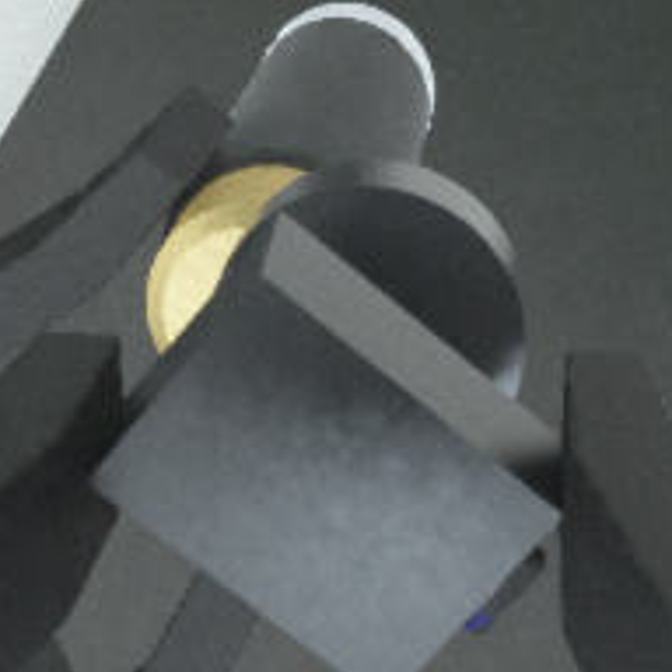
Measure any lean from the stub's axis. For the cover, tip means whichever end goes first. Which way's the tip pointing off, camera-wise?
Away from the camera.
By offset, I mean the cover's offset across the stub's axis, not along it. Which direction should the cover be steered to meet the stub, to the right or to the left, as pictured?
It should be steered to the left.
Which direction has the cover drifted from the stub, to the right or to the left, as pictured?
It has drifted to the right.
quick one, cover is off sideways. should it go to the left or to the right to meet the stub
to the left
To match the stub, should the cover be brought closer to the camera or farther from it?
Farther
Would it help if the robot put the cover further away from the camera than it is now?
Yes
